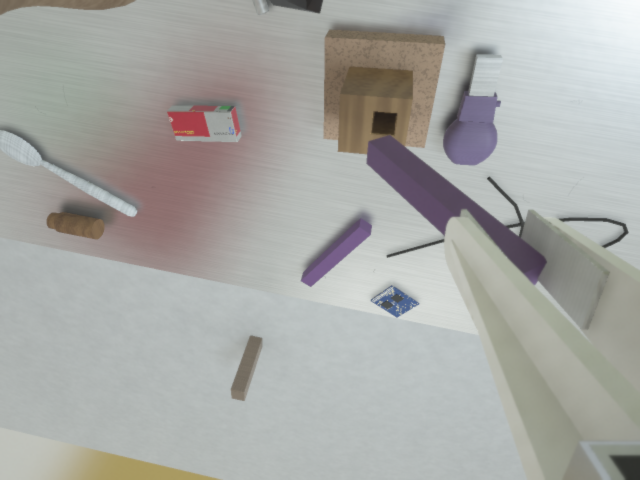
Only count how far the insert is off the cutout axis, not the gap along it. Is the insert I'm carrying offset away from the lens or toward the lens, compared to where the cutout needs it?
It's offset toward the lens.

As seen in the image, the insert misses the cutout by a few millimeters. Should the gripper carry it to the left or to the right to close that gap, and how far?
To the right, 1.1 mm

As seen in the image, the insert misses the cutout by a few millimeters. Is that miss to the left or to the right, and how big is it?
To the left, 1.1 mm

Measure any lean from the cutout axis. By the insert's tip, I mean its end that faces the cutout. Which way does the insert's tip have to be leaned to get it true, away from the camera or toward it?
Away

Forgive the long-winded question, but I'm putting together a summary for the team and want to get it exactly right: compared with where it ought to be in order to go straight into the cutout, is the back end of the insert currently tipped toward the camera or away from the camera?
Away

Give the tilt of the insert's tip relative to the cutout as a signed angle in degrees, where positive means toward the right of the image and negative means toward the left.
-38°
